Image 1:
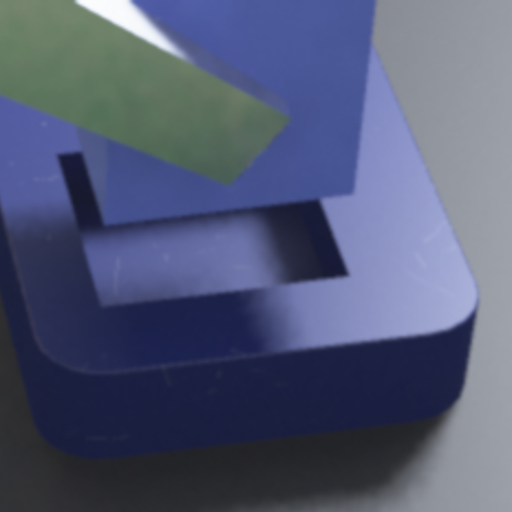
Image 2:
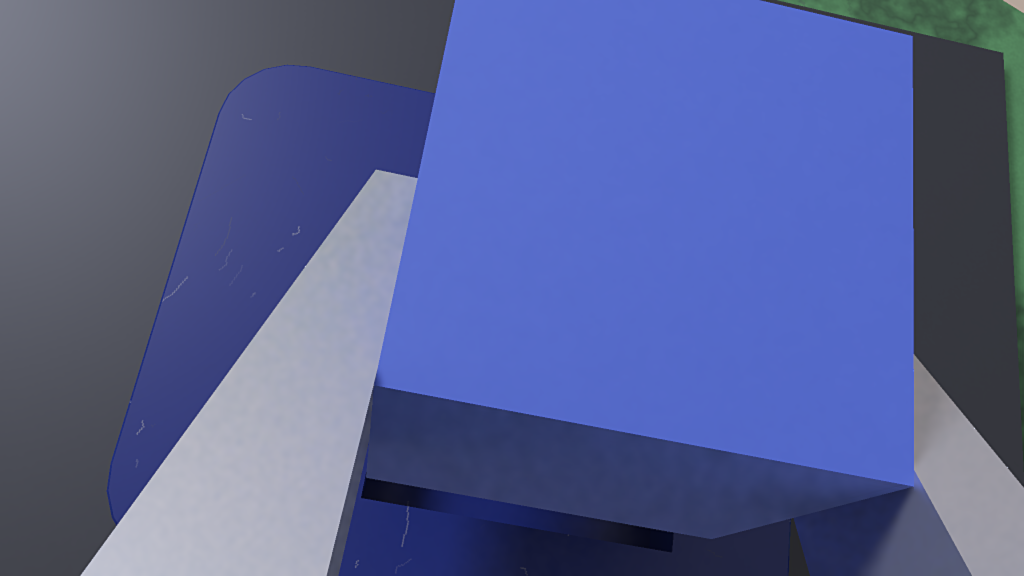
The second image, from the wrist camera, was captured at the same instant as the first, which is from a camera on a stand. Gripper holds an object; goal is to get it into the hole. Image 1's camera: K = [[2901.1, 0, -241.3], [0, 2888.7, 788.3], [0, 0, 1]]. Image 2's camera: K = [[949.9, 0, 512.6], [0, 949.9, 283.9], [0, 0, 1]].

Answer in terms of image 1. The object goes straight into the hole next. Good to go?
Yes. It's lined up and straight, so guide it straight in.
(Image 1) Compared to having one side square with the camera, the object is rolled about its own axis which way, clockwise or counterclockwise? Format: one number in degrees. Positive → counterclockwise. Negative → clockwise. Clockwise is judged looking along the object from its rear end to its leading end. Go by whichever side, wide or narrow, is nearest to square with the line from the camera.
+14
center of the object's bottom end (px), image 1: (202, 133)
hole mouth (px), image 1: (199, 213)
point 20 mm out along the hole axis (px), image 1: (206, 119)
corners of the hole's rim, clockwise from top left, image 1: (56, 154), (292, 126), (350, 276), (101, 306)
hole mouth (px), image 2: (540, 373)
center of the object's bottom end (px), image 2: (564, 341)
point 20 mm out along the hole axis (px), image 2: (570, 331)
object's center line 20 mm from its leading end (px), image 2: (604, 287)
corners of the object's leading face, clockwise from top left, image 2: (431, 162), (734, 225), (711, 539), (365, 477)
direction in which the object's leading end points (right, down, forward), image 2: [-0.16, 0.34, 0.93]
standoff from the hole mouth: 1.70 cm
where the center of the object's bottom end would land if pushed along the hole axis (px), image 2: (540, 376)
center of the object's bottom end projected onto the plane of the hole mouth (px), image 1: (197, 214)
